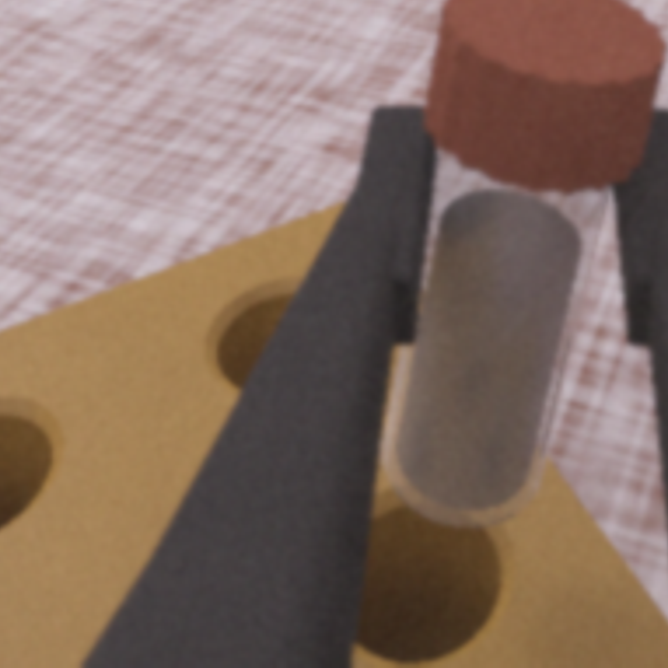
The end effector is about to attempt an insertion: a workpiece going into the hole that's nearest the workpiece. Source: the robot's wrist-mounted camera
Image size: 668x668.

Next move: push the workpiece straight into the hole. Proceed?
Not yet. Swing the workpiece's top 10° to the left and 3° toward the viewer, pivoting on its tip. Shift the workpiece 6.1 mm to the left. Then guide it straight in.
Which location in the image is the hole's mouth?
(418, 568)
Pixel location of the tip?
(461, 462)
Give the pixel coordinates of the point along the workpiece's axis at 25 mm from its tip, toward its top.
(495, 304)
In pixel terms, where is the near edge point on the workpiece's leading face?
(465, 525)
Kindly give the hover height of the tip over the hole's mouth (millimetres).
18.6
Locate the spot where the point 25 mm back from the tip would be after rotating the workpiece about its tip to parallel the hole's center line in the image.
(459, 312)
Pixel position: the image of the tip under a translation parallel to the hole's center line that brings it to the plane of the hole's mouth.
(462, 562)
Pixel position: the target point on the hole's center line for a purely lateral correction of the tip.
(414, 468)
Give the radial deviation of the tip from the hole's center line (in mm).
6.1
